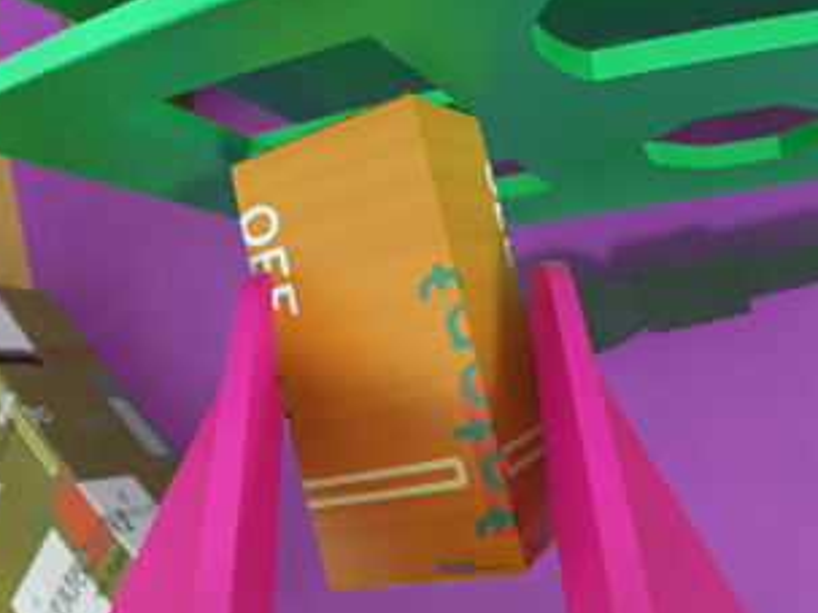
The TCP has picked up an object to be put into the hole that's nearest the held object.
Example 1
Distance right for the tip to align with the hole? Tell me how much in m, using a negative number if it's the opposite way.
-0.0081
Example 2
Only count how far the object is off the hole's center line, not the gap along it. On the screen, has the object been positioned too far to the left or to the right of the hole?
It has been positioned too far to the right.
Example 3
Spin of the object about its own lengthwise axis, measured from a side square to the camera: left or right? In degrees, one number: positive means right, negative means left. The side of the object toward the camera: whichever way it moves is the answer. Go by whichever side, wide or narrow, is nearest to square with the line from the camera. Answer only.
-28
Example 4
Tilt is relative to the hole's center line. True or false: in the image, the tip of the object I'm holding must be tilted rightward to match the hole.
True
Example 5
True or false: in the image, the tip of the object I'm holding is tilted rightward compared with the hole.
False
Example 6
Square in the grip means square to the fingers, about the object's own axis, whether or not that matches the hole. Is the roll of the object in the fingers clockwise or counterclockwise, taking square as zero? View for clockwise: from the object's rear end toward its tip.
Counterclockwise
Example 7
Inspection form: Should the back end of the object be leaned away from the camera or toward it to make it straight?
The back end should be leaned 3° toward the camera.
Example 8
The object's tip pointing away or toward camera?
toward
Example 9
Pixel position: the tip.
(355, 137)
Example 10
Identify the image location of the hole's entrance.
(296, 113)
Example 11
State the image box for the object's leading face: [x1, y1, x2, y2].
[236, 92, 470, 173]
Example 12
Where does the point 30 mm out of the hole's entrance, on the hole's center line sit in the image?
(308, 328)
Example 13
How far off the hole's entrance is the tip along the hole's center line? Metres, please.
0.0033 m
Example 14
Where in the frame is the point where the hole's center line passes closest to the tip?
(297, 136)
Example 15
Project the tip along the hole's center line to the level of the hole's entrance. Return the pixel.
(354, 115)
